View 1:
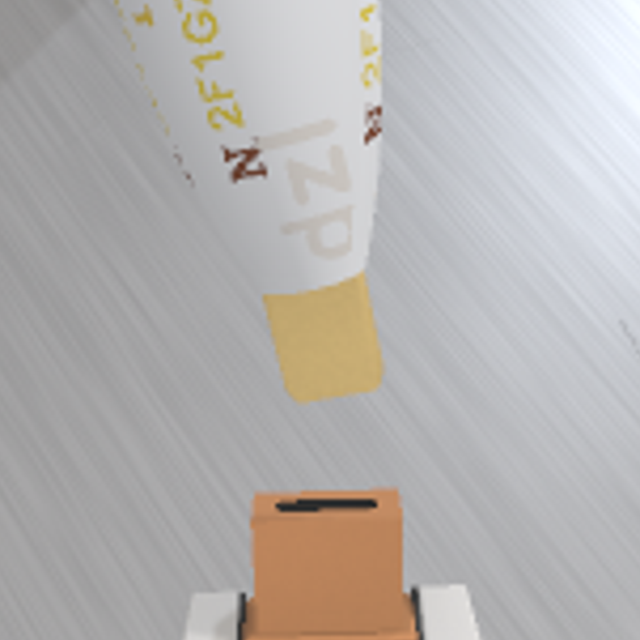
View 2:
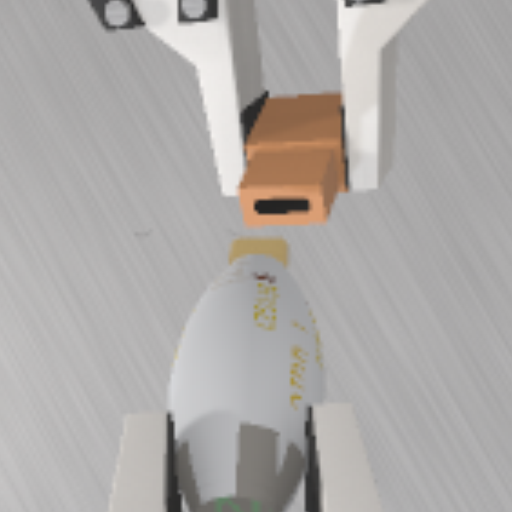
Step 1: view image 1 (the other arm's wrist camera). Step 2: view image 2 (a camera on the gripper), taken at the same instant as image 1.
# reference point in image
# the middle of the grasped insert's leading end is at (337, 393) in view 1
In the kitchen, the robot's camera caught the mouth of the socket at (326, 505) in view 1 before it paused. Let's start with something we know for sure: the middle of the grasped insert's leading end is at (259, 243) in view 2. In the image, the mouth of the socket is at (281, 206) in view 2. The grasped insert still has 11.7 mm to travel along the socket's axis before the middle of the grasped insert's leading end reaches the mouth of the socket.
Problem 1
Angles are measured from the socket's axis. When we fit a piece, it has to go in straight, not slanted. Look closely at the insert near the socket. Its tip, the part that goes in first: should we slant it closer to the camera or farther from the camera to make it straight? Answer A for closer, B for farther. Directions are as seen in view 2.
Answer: A
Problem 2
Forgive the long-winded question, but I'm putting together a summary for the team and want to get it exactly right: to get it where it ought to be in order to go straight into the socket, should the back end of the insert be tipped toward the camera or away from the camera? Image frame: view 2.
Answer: Away
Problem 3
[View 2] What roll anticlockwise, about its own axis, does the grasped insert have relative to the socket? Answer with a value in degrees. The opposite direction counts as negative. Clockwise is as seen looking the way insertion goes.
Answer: -8
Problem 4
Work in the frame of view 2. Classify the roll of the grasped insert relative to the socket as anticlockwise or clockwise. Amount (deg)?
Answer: clockwise, 8°
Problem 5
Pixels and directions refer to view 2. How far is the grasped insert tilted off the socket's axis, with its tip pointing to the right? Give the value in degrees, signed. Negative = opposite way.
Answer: -8
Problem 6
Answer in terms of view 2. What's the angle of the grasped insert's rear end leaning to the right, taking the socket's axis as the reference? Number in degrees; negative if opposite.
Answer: 8
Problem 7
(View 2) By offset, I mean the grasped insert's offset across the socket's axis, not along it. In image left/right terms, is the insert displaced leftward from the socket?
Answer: Yes
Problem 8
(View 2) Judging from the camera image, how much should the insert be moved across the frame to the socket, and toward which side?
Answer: 1.2 mm toward the right
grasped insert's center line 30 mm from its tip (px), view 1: (264, 71)
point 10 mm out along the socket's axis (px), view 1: (324, 411)
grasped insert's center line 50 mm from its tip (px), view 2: (244, 419)
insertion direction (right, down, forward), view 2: [0.25, -0.70, 0.67]
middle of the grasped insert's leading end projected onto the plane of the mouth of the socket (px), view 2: (274, 207)
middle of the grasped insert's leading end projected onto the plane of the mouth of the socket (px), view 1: (340, 503)
